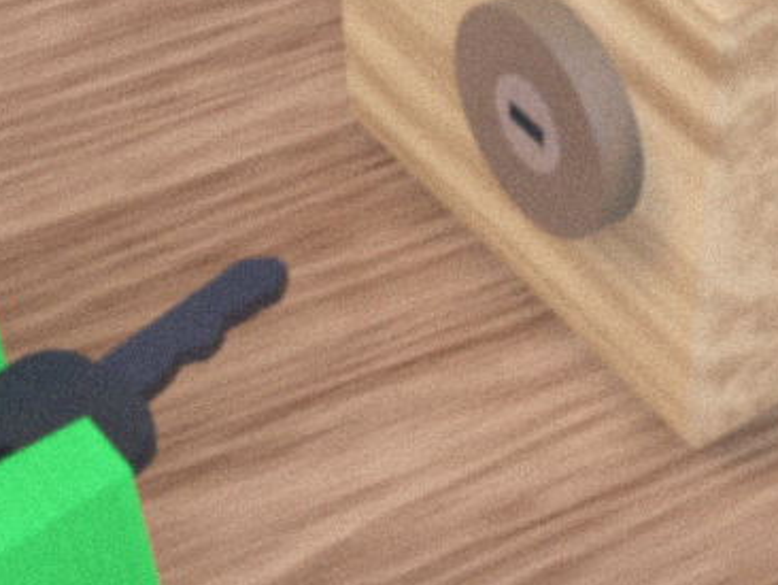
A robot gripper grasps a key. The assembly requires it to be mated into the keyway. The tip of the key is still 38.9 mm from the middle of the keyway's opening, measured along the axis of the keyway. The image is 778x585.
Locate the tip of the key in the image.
(281, 268)
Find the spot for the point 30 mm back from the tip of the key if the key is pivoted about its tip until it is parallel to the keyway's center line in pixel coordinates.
(46, 381)
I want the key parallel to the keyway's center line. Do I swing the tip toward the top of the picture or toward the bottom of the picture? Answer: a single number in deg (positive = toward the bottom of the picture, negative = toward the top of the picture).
9
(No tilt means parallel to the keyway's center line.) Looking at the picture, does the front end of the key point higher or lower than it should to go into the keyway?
higher
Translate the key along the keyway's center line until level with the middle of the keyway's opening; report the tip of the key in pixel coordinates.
(556, 136)
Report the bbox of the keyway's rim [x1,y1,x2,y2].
[509, 98, 544, 150]
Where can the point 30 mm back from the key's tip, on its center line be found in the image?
(79, 414)
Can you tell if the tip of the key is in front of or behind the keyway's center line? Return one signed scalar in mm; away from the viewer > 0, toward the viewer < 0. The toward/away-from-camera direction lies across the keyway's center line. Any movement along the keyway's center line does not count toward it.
-5.7
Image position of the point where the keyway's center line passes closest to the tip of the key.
(255, 253)
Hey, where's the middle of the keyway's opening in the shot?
(526, 124)
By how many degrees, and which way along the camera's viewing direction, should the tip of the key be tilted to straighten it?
7° toward the camera
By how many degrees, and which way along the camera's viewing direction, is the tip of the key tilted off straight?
7° away from the camera
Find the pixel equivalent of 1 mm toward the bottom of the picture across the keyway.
8.2
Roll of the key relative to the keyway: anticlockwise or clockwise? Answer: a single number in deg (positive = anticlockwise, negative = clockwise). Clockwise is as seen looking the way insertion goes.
1
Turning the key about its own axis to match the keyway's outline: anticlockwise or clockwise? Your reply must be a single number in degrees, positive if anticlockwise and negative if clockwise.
-1
